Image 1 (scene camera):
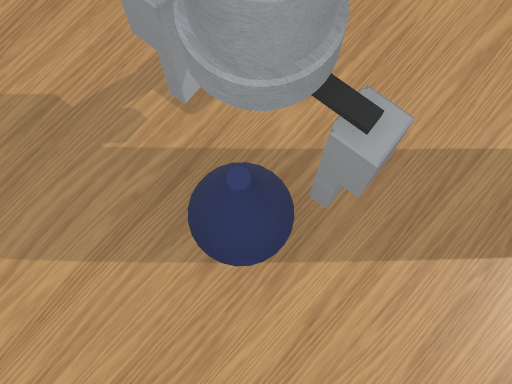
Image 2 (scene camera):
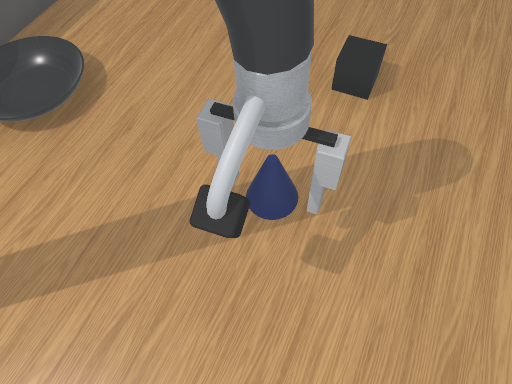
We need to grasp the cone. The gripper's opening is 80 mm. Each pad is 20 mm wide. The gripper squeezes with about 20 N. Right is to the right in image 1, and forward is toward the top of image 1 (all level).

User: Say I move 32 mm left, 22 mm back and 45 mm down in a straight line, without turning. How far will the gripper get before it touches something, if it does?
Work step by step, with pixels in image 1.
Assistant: Path of the gripper's tip: [257, 134] to [201, 196]
Height above the table: 61 mm to 16 mm
After 43 mm, a finger hits the cone at [272, 224].
Answer: About 43 mm
